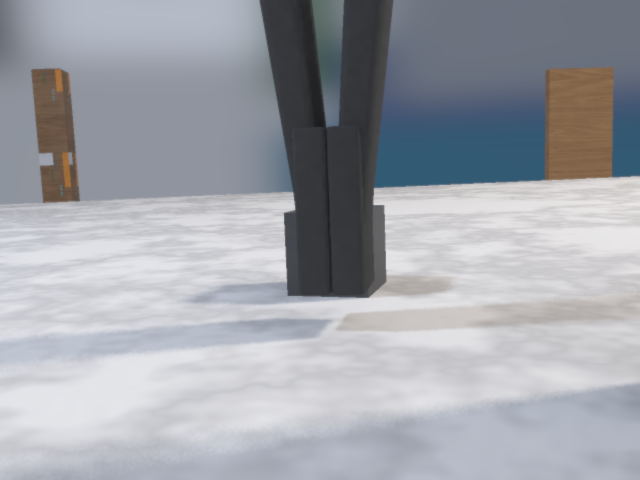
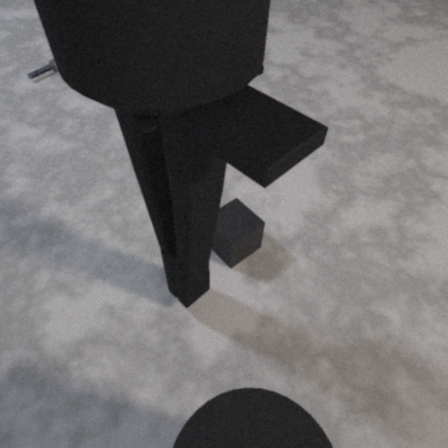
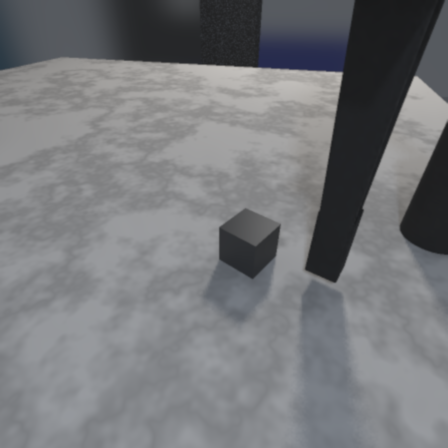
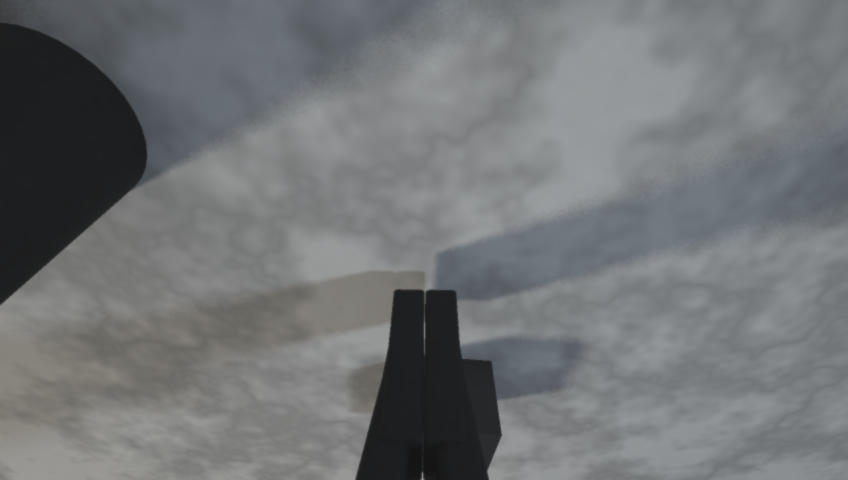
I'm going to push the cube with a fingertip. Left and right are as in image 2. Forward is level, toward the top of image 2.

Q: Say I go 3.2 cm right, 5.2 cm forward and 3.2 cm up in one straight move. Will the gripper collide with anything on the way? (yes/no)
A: yes
